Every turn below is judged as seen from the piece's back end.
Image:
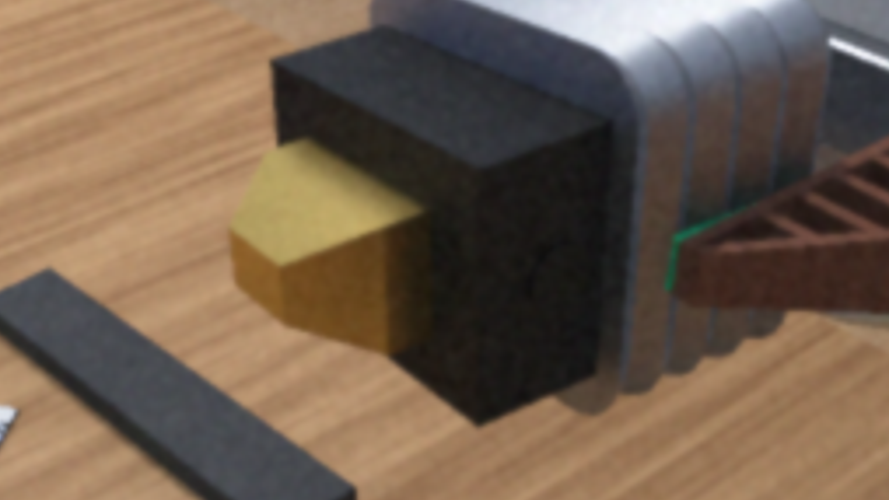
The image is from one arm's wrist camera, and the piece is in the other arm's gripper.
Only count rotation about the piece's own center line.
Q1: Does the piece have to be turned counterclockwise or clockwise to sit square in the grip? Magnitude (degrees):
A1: Counterclockwise, 5°
